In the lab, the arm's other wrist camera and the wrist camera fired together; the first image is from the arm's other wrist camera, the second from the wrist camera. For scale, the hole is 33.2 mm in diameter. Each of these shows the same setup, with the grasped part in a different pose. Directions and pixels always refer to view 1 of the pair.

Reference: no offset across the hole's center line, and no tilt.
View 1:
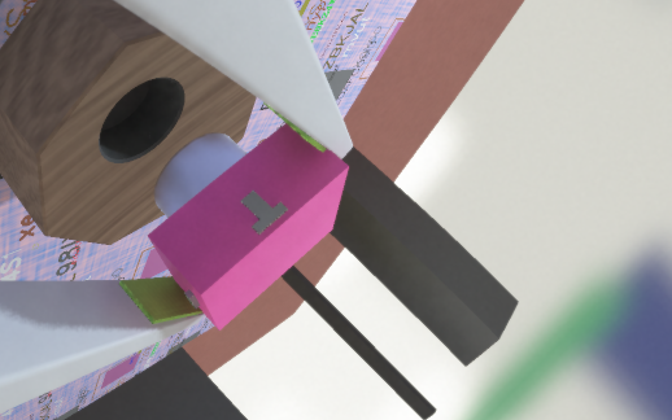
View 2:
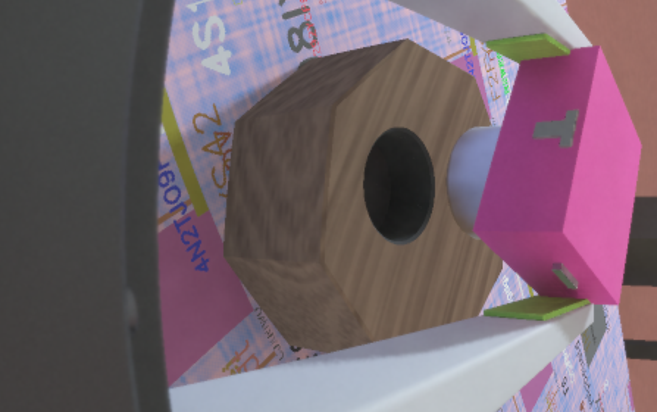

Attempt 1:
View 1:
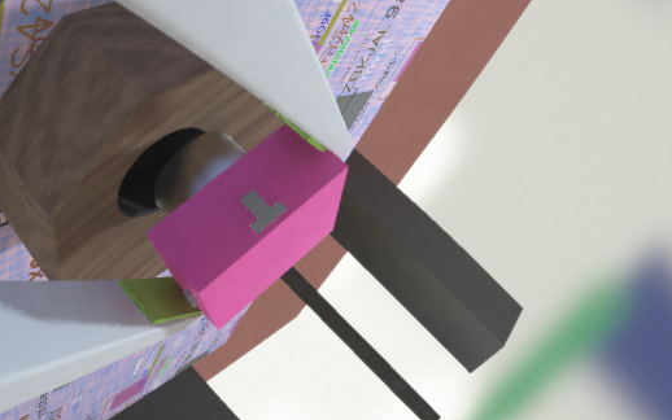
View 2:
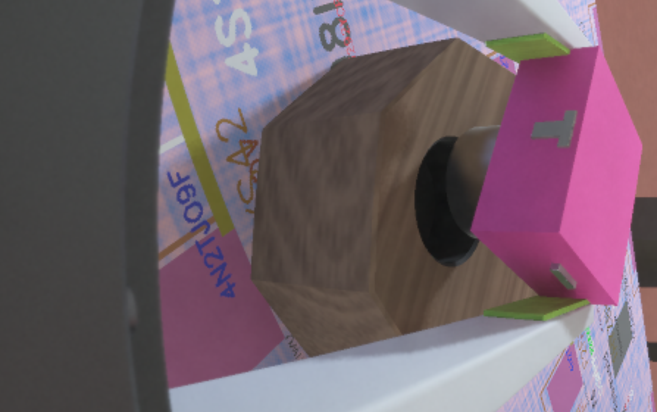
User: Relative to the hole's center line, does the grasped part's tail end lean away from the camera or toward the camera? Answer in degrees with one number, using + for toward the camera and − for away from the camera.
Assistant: 0
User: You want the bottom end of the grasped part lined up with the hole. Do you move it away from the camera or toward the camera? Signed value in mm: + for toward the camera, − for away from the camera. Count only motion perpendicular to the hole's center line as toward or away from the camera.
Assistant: 5
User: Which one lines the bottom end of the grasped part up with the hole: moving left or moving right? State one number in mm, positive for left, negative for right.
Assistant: 7
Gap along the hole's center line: 3 mm

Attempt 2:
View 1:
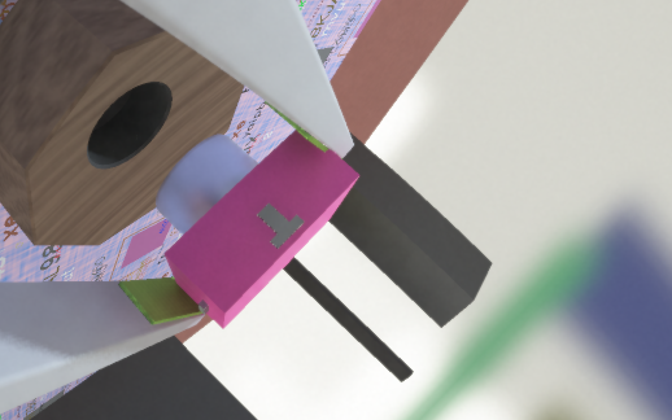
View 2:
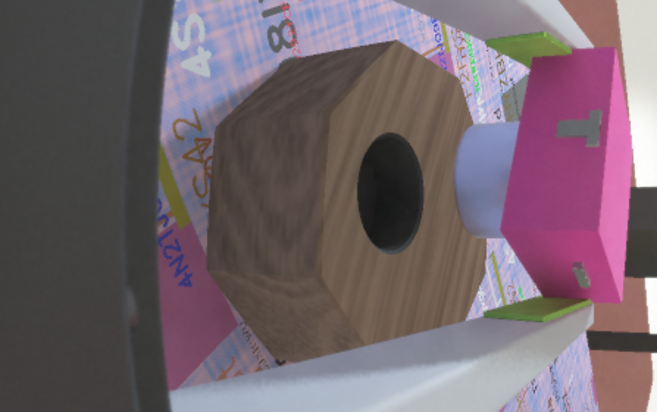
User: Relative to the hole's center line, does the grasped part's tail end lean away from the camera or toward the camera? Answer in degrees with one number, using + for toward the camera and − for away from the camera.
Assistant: -4
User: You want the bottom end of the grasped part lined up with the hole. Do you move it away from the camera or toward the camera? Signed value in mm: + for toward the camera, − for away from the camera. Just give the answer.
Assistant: -1
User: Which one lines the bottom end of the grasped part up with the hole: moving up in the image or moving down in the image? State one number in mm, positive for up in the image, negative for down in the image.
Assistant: -3
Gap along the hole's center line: 26 mm

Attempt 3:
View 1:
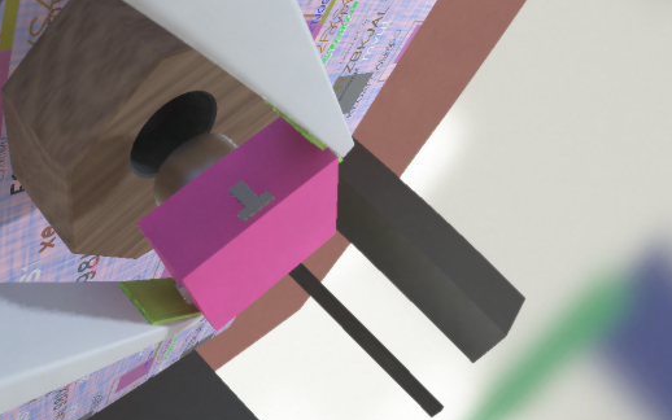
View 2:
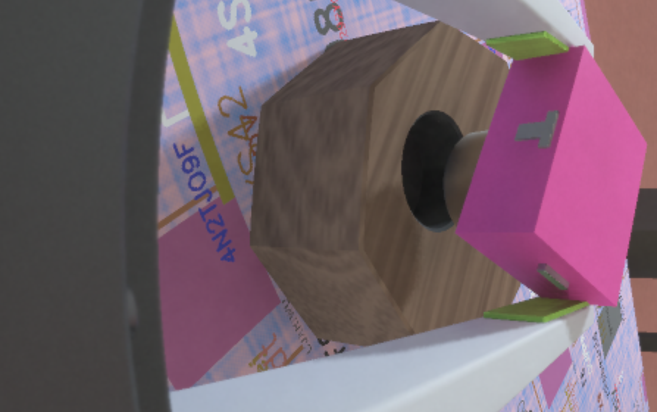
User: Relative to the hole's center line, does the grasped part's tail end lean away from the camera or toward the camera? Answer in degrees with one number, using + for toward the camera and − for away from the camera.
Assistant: 8
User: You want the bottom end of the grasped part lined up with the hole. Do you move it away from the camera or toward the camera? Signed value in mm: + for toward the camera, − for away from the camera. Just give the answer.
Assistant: 4
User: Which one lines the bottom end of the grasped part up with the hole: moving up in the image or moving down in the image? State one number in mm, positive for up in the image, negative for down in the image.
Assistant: 4
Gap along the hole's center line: 12 mm
